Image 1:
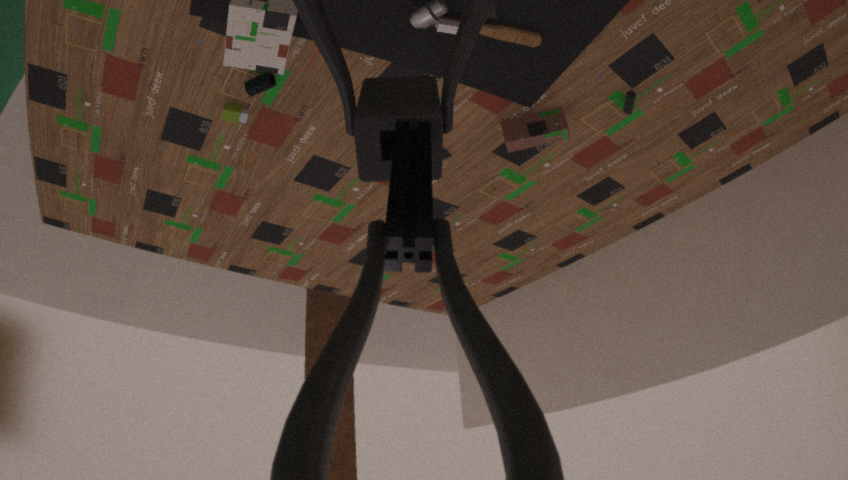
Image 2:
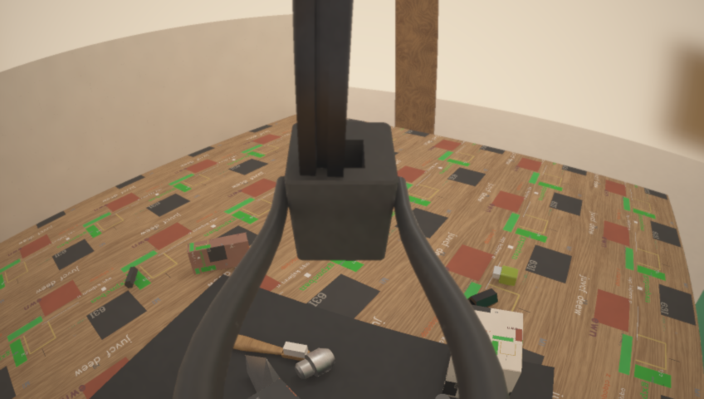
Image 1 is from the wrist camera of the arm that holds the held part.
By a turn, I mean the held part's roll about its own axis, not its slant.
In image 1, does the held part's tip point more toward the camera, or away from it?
Away
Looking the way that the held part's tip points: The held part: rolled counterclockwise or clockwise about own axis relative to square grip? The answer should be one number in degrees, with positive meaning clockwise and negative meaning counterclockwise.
+1.6
